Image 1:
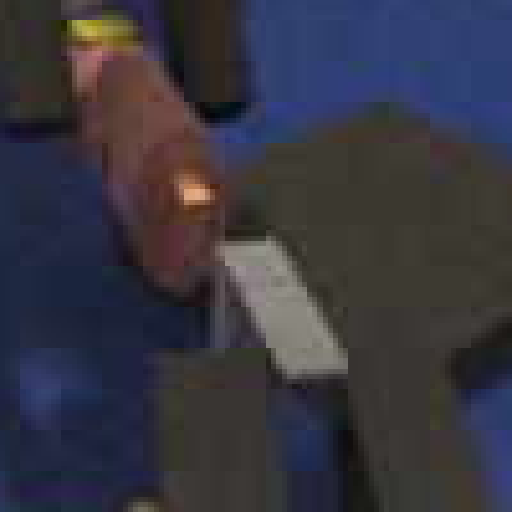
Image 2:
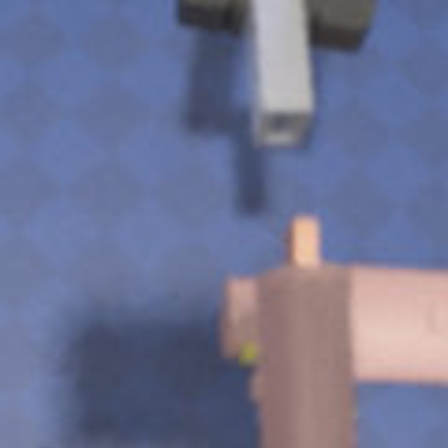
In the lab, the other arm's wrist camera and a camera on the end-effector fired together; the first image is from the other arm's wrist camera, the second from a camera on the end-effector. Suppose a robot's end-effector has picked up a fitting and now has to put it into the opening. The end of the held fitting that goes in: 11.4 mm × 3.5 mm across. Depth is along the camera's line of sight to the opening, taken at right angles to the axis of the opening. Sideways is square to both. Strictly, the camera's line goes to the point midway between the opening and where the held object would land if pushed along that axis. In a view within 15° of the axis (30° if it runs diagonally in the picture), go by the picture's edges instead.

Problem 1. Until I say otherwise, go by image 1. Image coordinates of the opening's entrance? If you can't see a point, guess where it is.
(242, 293)
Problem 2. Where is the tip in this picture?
(196, 234)
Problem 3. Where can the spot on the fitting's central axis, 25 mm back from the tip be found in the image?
(155, 164)
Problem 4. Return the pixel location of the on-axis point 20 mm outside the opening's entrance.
(202, 217)
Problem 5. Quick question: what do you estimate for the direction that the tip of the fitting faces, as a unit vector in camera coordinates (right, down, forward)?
[0.19, 0.49, -0.85]
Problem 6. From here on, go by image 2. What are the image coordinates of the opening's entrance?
(281, 128)
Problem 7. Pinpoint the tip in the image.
(299, 226)
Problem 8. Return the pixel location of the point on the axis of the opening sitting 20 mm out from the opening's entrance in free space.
(289, 245)
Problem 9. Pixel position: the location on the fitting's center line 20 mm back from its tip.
(304, 350)
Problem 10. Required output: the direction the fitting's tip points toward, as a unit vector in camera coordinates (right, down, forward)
[-0.03, -1.00, -0.02]
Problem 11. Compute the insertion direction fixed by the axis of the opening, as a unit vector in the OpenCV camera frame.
[-0.03, -1.00, 0.05]
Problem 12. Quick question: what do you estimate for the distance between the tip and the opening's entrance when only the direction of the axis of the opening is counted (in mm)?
16.6
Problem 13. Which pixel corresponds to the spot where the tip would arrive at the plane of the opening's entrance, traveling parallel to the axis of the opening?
(292, 130)
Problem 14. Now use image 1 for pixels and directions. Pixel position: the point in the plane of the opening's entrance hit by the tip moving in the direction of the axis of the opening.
(228, 300)
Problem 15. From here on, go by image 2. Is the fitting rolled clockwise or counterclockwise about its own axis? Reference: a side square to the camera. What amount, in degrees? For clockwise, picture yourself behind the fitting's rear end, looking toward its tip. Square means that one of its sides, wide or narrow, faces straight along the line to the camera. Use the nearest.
9° clockwise
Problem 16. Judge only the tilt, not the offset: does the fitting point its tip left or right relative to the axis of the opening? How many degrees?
1° right
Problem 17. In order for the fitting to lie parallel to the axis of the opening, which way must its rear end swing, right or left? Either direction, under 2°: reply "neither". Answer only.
neither
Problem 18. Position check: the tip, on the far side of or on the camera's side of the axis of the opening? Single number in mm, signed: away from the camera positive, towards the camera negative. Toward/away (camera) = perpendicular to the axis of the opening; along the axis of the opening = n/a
1.0
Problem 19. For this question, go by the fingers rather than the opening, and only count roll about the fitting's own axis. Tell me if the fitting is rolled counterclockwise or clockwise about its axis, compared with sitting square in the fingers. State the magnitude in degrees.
0°
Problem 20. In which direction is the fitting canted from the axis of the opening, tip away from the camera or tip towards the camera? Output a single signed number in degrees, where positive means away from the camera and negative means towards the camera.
-4
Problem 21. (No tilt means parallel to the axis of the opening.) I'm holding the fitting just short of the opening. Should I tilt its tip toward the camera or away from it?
Away from the camera.
